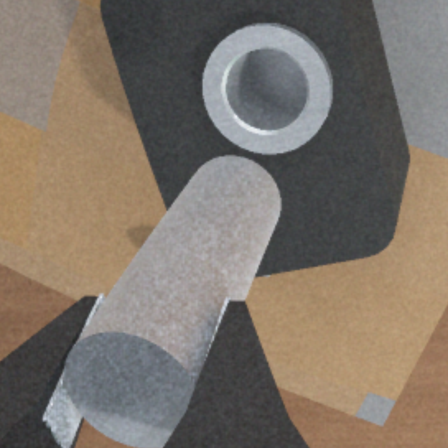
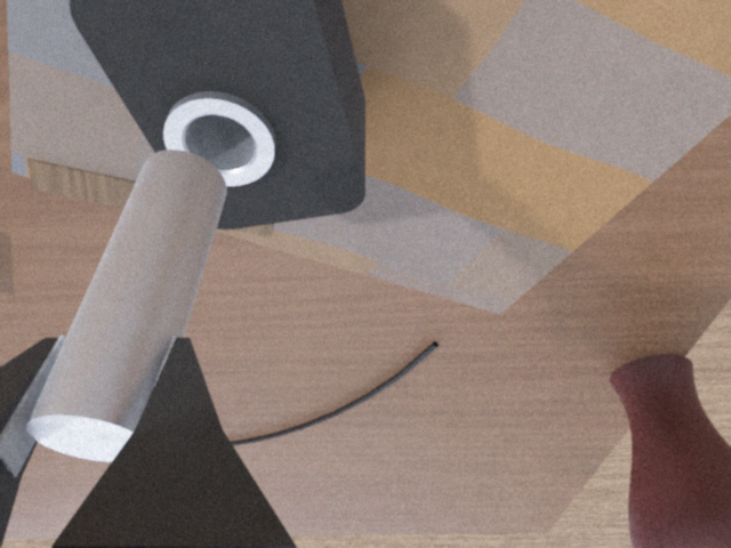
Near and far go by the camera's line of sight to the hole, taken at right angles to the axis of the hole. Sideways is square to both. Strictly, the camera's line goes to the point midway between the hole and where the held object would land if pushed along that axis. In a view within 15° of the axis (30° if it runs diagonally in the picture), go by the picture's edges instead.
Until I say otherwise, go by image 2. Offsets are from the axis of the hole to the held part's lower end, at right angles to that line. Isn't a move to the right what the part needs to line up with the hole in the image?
Yes
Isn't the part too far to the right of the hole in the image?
No
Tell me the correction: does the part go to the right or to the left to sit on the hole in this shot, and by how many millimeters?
To the right, 6 millimeters
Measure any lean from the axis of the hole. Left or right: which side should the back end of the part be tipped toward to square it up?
Right
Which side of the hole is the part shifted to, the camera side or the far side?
The camera side, 14 mm.
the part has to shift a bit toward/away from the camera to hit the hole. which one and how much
away, 14 mm
